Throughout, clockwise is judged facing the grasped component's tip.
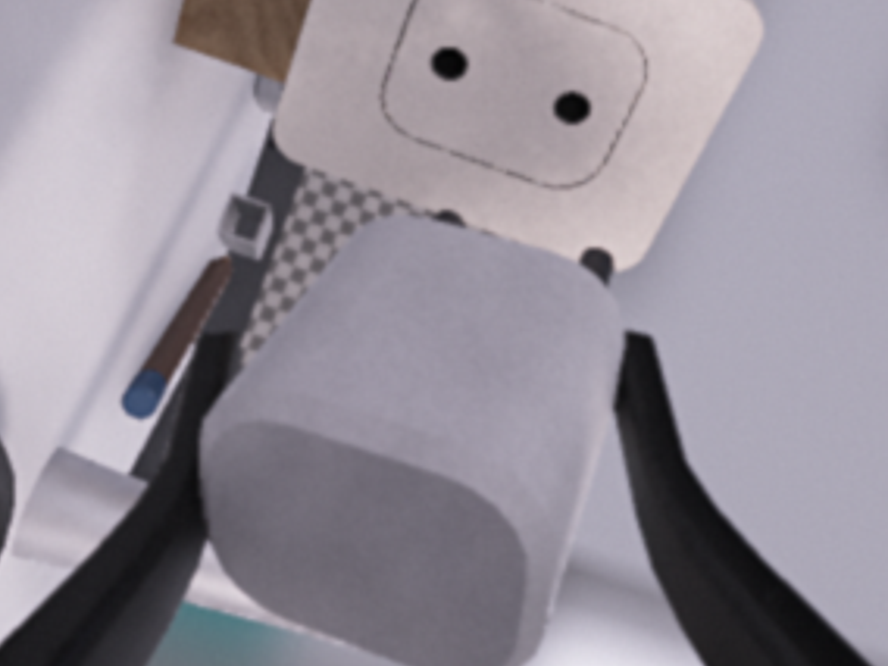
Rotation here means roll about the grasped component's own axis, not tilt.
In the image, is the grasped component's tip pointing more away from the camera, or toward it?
Away

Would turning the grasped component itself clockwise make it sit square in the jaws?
Yes

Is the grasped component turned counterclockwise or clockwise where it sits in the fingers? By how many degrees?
4° counterclockwise
